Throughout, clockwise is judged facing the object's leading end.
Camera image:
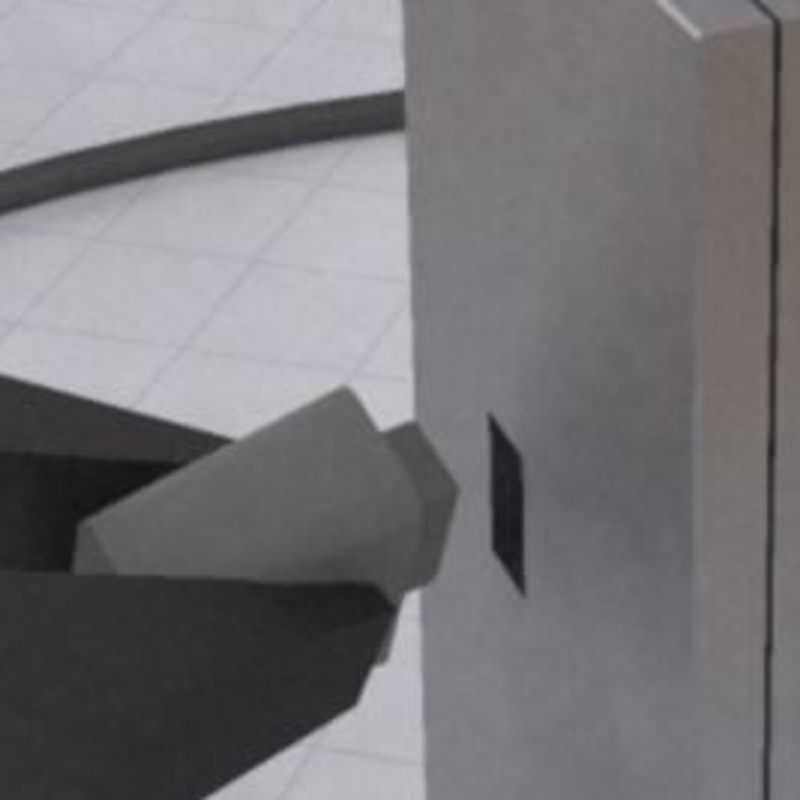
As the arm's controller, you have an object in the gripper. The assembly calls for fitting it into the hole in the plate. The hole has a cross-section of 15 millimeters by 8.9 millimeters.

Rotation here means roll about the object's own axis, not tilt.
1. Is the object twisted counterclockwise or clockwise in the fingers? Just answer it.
Counterclockwise

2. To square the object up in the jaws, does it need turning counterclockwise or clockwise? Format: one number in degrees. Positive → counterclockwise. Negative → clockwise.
-16
